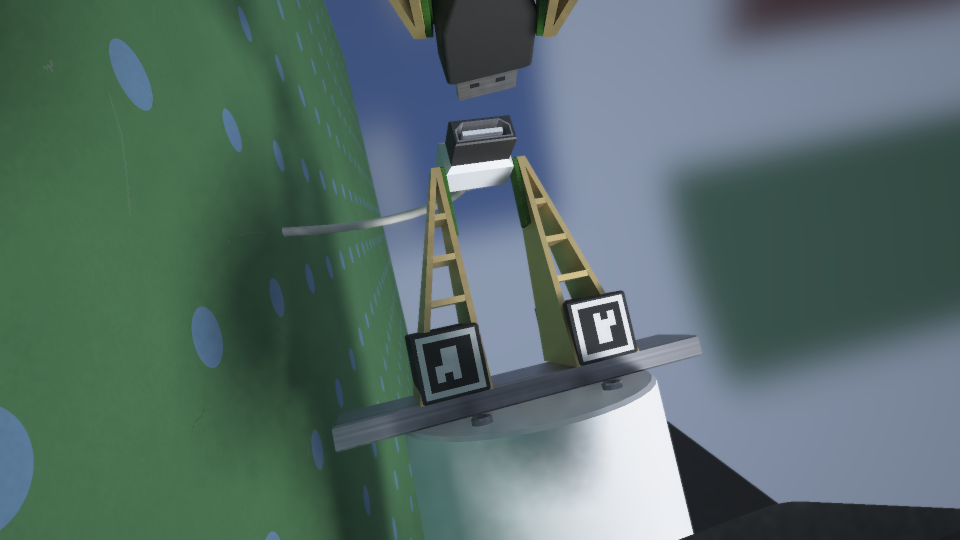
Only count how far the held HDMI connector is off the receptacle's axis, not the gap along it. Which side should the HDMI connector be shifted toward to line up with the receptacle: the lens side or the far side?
the lens side

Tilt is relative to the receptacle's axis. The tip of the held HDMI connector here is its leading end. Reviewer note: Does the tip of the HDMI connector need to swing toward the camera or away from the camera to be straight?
The tip needs to swing 4.8° toward the camera.

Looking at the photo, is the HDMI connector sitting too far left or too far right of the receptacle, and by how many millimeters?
Too far left, 2.3 mm

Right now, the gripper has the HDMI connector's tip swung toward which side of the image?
Right

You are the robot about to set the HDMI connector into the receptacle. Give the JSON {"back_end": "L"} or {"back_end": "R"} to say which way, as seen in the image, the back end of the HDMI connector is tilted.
{"back_end": "L"}
